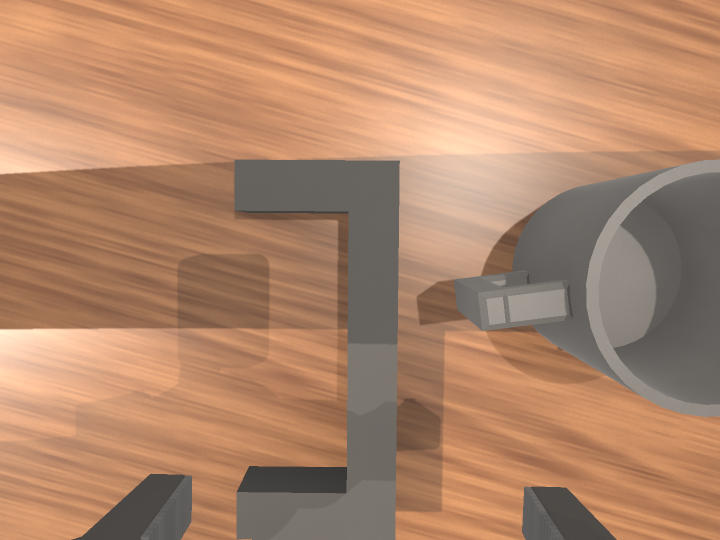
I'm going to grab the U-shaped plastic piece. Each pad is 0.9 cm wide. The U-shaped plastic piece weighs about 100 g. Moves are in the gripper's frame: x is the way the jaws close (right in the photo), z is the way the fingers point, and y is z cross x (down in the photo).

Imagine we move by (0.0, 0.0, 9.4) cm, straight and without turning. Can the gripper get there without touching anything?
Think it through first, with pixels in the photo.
Path of the gripper's tip: (357, 503) to (360, 379)
Height above the table: 14.0 cm to 4.6 cm
Nothing is in the way.
Answer: Yes.

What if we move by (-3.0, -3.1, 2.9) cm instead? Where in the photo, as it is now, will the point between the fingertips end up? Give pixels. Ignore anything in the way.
(237, 317)

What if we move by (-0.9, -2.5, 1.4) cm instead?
(317, 357)

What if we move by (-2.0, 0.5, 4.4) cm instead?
(284, 444)

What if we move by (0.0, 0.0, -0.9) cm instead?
(356, 526)

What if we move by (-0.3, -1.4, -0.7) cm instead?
(343, 442)
